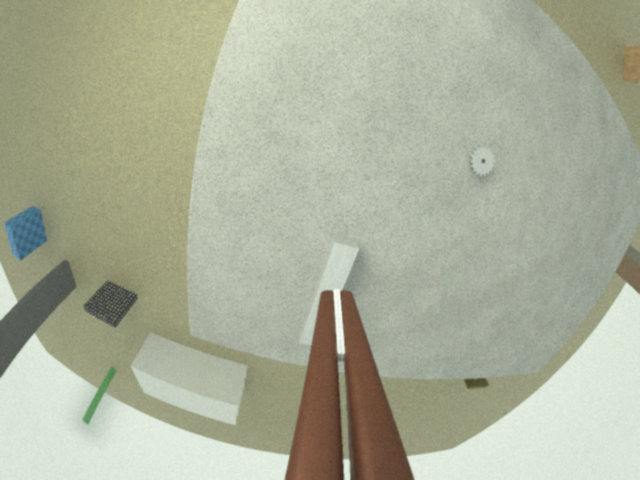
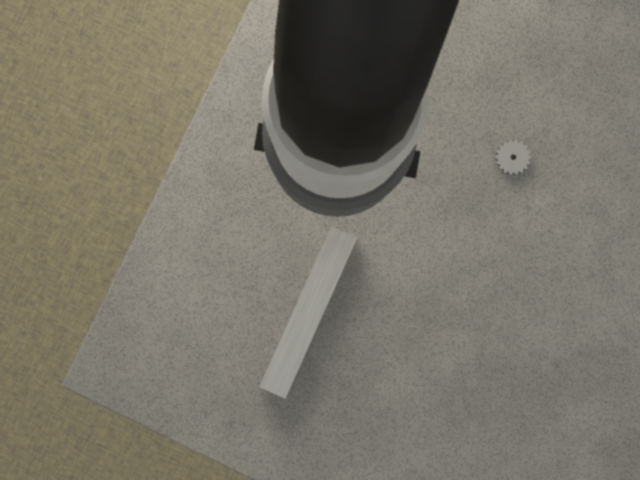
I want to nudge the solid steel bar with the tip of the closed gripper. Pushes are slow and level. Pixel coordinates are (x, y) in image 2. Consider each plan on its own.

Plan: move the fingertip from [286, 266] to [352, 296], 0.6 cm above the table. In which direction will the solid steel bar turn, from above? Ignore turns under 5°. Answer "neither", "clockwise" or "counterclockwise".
clockwise

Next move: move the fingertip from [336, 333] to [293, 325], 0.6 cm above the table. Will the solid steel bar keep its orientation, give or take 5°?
No

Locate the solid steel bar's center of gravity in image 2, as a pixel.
[308, 311]

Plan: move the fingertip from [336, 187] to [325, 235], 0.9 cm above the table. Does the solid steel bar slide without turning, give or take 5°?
Yes

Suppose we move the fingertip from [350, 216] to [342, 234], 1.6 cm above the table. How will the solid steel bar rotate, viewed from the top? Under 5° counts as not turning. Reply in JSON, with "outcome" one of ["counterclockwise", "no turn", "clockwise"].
{"outcome": "no turn"}

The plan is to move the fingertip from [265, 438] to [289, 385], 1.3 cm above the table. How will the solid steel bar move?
It slides along with almost no turn.

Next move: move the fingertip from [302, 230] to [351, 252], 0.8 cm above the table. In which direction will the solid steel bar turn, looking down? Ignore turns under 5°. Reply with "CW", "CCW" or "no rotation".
CW

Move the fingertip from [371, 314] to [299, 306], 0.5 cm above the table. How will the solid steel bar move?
It slides, and turns counterclockwise by about 20° (seen from above).

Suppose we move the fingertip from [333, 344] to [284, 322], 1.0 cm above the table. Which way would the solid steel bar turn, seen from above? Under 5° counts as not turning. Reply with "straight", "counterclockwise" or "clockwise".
clockwise

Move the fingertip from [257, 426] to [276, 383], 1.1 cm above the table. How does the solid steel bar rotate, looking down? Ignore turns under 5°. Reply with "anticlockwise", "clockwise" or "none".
none
